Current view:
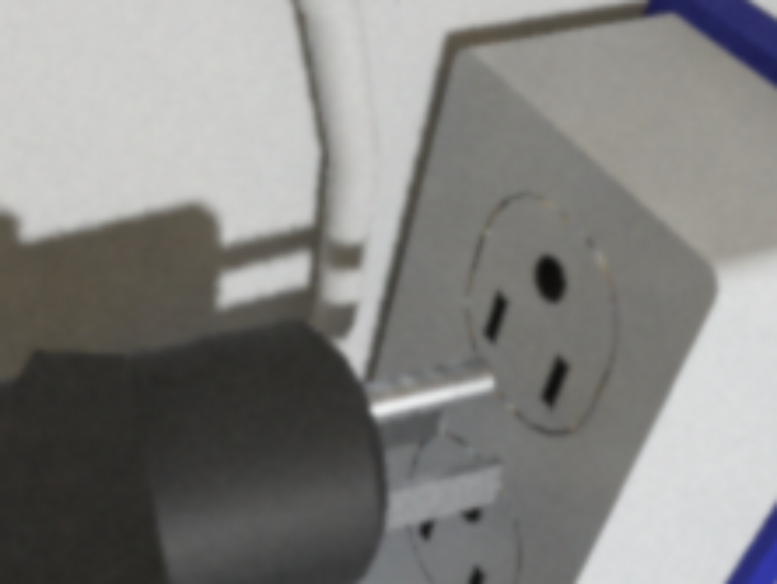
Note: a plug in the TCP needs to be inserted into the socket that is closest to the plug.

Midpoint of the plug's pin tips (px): [478, 413]
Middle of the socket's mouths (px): [535, 317]
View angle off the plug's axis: 62°
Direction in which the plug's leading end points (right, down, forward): [0.94, -0.23, 0.25]
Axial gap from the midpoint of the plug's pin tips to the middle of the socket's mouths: 9.2 mm
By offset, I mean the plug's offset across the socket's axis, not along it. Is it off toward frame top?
No
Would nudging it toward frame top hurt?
No
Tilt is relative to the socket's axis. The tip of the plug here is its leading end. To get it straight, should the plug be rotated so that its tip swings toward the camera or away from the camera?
Away from the camera
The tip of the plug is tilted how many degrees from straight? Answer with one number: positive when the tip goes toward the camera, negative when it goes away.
+5°
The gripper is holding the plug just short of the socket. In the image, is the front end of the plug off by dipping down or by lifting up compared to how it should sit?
down
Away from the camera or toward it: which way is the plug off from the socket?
away
